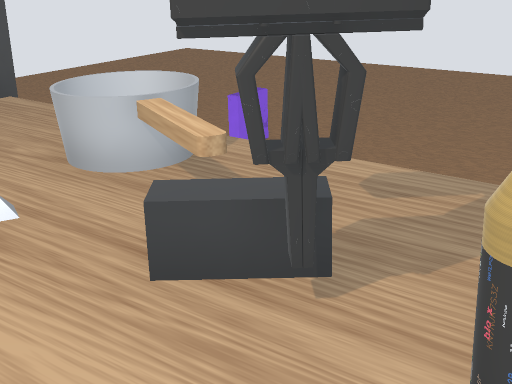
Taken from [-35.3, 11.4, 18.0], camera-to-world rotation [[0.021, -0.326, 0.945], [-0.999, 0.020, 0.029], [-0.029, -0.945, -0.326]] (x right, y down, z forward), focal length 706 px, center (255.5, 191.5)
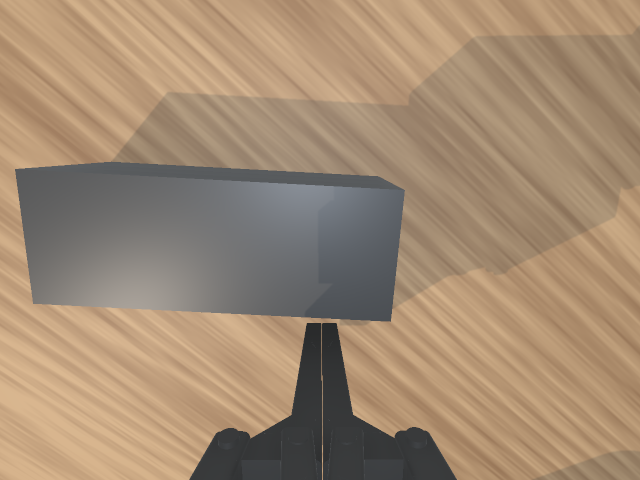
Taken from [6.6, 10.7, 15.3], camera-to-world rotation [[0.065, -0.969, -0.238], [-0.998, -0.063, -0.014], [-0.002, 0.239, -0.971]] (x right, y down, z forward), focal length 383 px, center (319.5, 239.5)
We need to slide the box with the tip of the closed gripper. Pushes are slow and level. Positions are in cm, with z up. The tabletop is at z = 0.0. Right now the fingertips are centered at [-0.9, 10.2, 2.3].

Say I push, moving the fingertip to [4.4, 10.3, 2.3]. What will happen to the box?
It slides, and turns counterclockwise by about 35° (seen from above).

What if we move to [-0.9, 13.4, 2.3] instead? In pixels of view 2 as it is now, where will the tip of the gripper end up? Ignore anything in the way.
[237, 344]

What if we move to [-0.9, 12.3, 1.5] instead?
[267, 336]
